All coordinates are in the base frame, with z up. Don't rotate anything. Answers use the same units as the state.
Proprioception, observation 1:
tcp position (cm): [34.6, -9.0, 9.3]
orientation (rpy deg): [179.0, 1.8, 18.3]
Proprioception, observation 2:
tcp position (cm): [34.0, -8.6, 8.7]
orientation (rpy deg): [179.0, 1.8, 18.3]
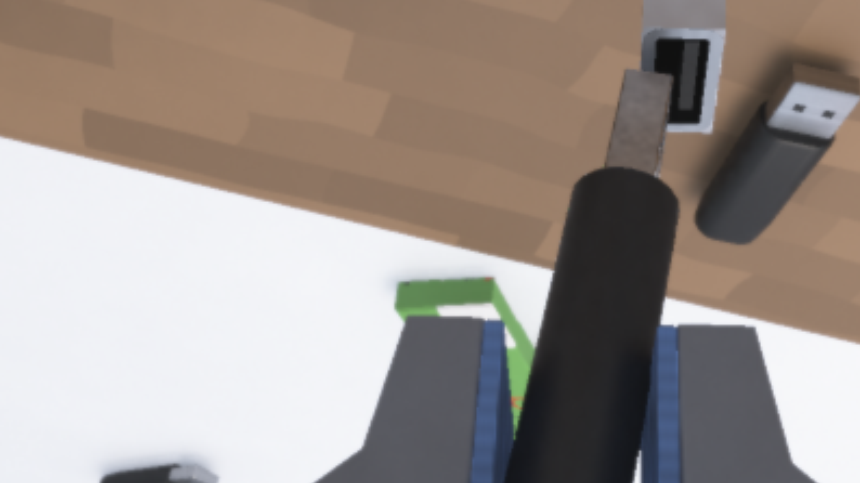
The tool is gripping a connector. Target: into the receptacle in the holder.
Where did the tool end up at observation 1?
[34.6, -9.0, 9.3]

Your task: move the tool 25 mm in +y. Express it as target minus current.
[0.0, 2.5, 0.0]
